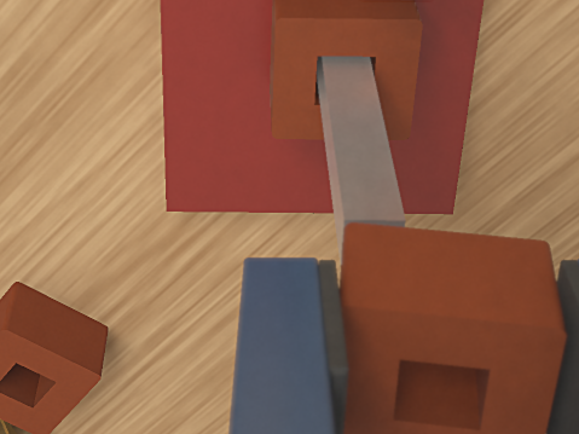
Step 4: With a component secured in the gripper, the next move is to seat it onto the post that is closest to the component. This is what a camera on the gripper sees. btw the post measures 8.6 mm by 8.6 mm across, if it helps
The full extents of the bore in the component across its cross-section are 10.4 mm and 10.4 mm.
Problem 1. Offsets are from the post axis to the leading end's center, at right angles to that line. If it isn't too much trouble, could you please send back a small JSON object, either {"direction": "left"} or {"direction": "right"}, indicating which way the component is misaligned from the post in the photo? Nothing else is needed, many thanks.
{"direction": "right"}
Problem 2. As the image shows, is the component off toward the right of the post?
Yes
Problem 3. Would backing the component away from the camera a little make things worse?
Yes
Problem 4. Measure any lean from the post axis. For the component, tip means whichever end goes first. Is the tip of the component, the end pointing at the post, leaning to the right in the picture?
Yes
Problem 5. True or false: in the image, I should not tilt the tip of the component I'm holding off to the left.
False
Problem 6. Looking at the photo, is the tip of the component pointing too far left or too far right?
It's pointing too far right.
